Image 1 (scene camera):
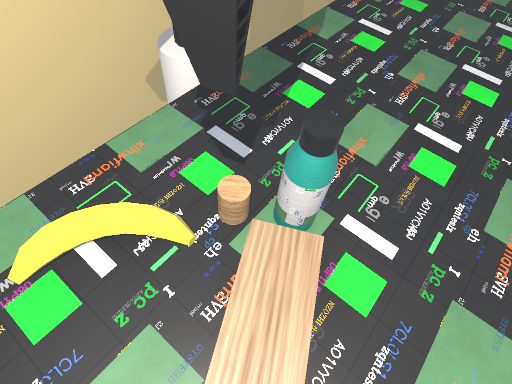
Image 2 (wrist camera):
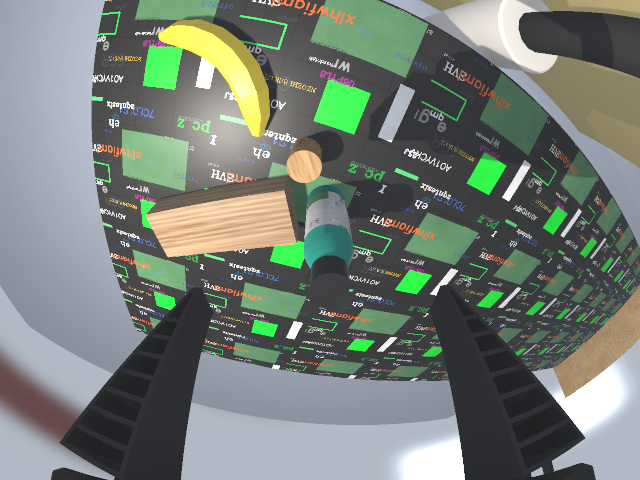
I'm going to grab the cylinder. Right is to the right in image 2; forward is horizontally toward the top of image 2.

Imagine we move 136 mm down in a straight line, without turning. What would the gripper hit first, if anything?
Nothing
